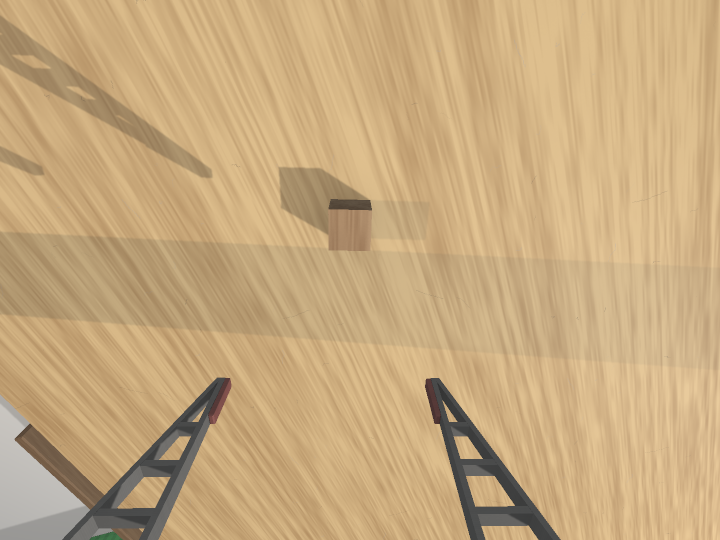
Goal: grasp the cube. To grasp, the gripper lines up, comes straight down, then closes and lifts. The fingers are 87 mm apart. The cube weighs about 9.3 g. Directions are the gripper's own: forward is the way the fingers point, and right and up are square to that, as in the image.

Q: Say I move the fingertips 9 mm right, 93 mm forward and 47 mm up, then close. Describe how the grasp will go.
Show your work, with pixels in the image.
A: Open fingertips: (281, 220) and (419, 222)
Their height above the table: 5 mm
Way in: clear.
The fingers overlap it by 20 mm from their tips.
Width at the pads: 24 mm
Once gripped, the pads press on it head-on.
Weight: about 9.3 g
Center of mass: (350, 224), 0 mm horizontally from the middle of where it's gripped
The pads can hold that.
Answer: It's held firmly, and lifts cleanly.

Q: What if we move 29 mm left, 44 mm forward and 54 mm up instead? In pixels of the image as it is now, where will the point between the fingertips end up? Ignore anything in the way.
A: (274, 235)

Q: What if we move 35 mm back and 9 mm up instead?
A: (322, 431)
